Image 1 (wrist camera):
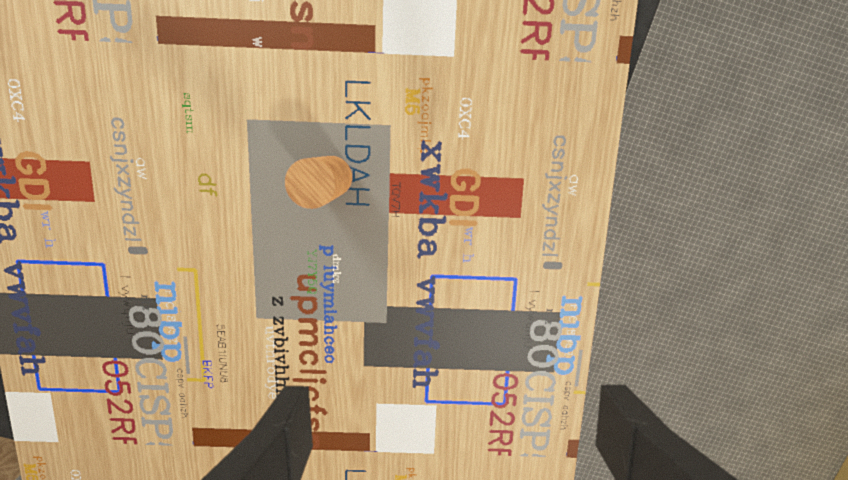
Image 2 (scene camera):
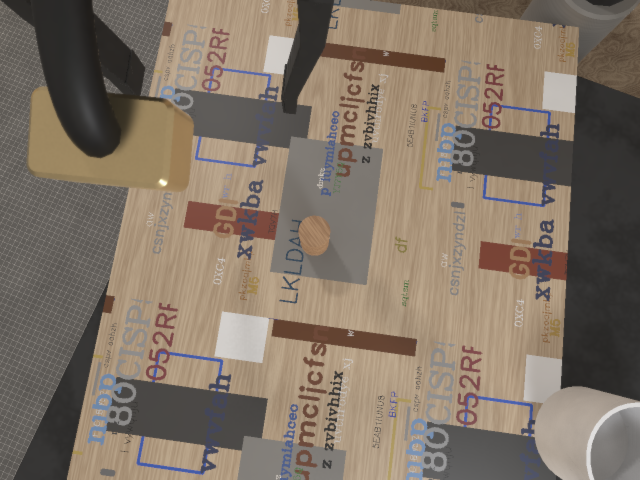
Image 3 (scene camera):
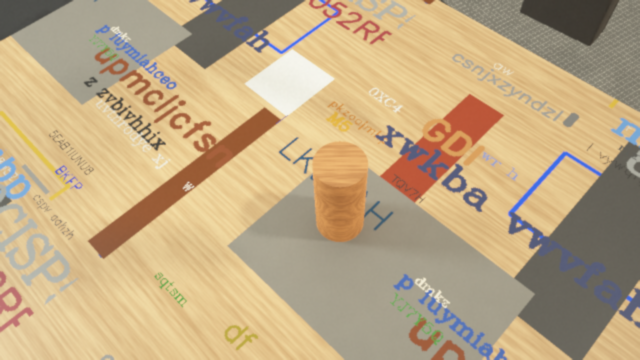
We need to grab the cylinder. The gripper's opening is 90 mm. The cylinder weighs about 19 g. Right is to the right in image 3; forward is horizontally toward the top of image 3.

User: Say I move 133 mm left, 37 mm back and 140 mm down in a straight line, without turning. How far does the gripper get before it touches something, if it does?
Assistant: About 171 mm
